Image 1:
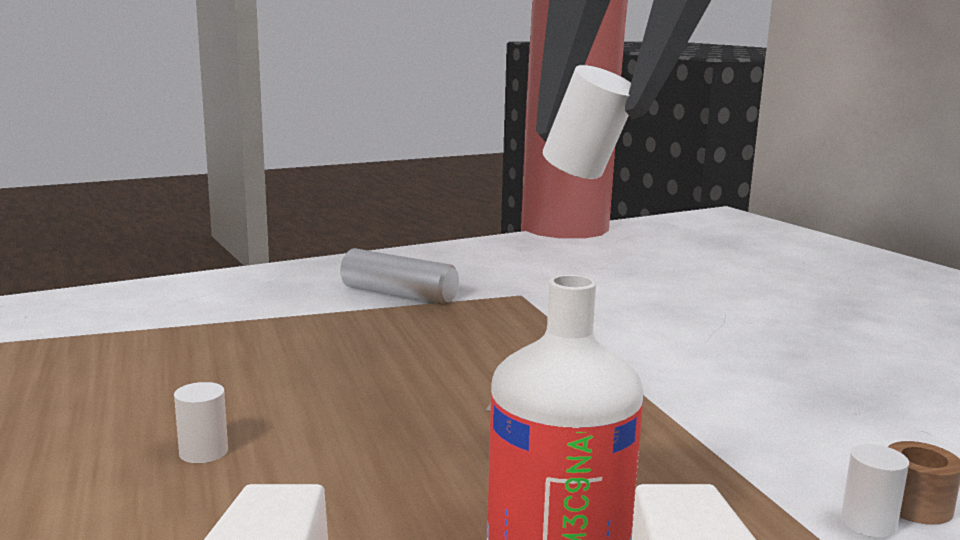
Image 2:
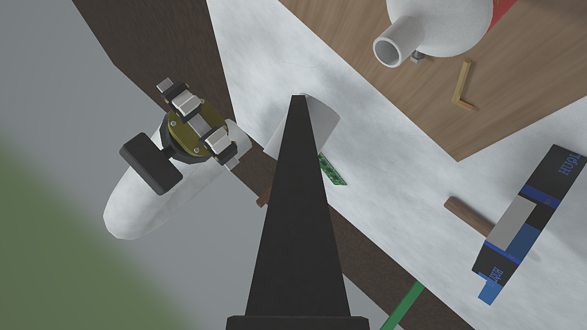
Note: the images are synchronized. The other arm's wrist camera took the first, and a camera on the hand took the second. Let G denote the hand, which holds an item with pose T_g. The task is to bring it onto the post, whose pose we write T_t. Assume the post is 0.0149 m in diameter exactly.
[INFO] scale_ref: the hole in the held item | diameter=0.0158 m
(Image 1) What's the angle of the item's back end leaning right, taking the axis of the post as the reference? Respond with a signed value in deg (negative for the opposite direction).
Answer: +19

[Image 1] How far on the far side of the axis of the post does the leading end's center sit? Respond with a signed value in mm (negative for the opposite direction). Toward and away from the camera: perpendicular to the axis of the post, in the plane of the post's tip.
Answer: -3

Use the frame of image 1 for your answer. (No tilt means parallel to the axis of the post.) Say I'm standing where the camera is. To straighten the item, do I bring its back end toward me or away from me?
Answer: Away

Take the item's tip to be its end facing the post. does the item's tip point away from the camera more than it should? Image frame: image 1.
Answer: yes
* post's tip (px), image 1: [572, 281]
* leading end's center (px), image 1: [572, 162]
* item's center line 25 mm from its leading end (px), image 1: [604, 87]
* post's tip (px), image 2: [386, 53]
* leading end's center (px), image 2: [320, 106]
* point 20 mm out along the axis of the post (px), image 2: [357, 81]
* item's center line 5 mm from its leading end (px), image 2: [313, 116]
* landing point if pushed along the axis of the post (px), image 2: [379, 50]
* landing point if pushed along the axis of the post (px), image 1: [565, 284]

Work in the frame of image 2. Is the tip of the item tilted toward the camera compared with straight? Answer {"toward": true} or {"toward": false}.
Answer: {"toward": true}
